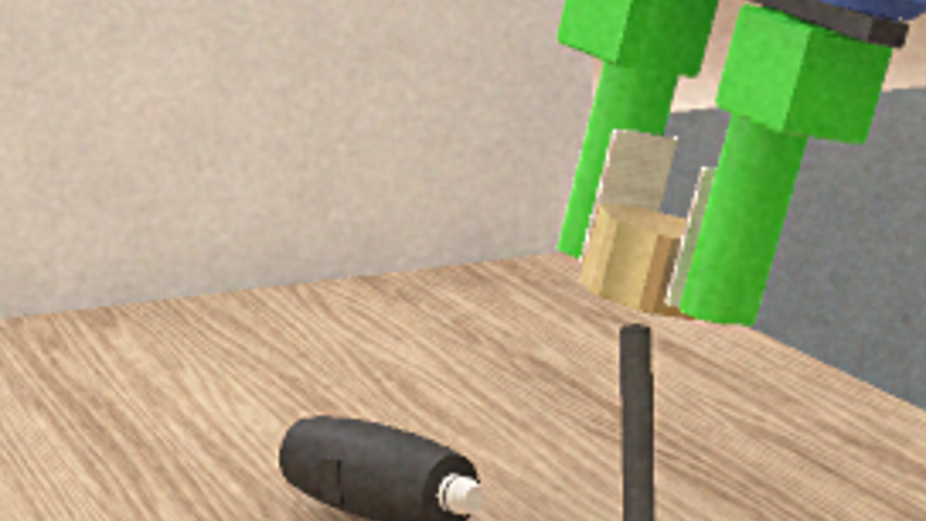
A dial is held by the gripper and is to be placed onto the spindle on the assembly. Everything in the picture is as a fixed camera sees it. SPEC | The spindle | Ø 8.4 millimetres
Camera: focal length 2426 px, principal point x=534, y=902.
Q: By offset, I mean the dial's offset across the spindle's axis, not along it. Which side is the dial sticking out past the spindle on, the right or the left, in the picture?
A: right

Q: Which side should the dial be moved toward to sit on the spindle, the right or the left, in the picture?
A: left

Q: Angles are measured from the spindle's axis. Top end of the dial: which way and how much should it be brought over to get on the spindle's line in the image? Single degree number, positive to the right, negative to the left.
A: -16°

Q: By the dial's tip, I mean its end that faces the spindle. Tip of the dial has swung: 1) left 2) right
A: 1

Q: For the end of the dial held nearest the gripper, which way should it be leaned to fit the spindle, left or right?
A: left
